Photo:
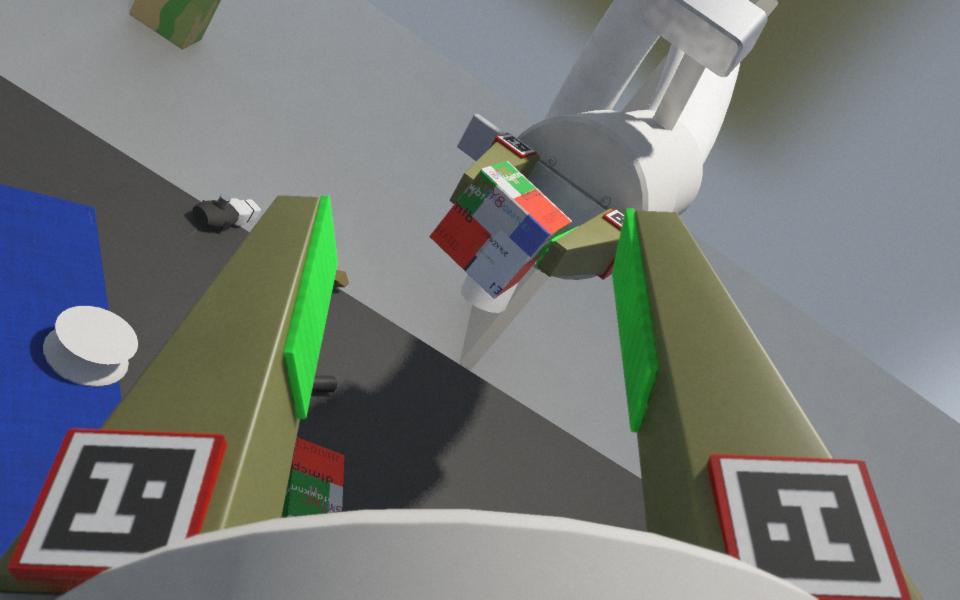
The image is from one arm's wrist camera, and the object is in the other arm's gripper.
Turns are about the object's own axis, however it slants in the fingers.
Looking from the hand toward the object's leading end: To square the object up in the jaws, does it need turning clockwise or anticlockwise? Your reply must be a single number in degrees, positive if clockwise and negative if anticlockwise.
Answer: 8
